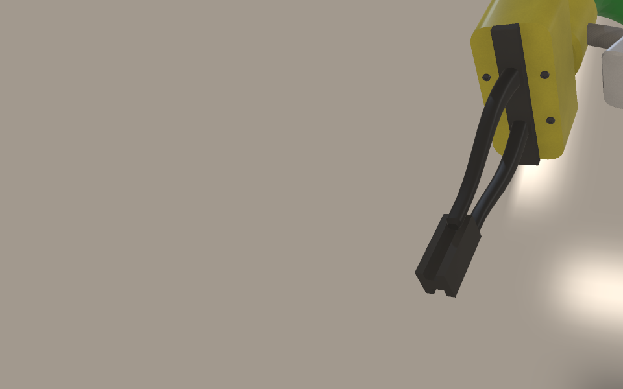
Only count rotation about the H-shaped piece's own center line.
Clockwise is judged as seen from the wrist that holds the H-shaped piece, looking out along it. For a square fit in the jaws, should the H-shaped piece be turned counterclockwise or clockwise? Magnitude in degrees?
Counterclockwise, 7°
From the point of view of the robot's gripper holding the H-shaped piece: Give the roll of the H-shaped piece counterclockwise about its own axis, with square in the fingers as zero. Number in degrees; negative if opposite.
-7
